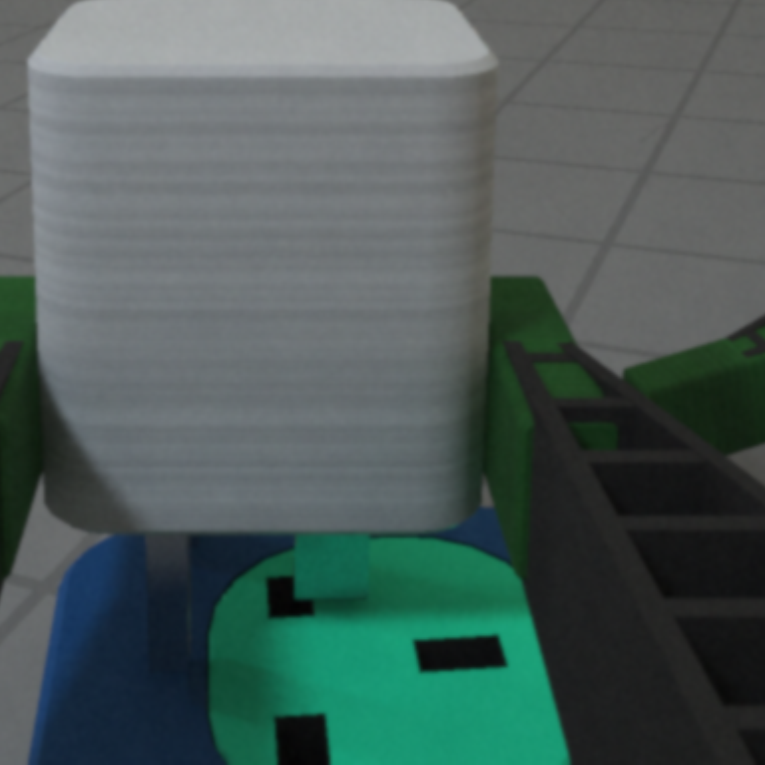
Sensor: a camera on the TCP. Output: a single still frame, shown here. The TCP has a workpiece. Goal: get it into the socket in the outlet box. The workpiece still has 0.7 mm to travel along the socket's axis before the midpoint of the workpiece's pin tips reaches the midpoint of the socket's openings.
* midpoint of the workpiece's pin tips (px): (262, 591)
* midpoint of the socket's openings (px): (387, 658)
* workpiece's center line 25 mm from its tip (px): (262, 382)
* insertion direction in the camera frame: [0.05, 0.97, 0.25]
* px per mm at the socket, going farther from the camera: 6.6
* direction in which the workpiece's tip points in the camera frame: [0.00, 0.98, 0.21]
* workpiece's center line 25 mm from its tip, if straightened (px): (252, 386)
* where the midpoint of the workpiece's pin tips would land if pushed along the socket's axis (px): (263, 597)
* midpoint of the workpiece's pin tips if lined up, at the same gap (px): (387, 652)
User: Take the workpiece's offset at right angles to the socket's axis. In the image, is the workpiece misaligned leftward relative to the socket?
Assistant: Yes
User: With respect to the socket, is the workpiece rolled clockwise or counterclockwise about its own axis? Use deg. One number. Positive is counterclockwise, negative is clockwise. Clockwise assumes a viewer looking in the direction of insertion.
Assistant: -1.9
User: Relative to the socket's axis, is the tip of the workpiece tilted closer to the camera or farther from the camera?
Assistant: closer
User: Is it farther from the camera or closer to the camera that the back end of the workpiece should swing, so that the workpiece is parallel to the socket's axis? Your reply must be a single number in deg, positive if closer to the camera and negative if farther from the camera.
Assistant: 2.2
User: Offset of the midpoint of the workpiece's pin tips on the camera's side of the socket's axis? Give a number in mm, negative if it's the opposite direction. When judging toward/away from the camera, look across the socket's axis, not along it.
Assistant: -10
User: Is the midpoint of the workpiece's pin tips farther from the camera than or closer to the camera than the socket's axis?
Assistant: farther
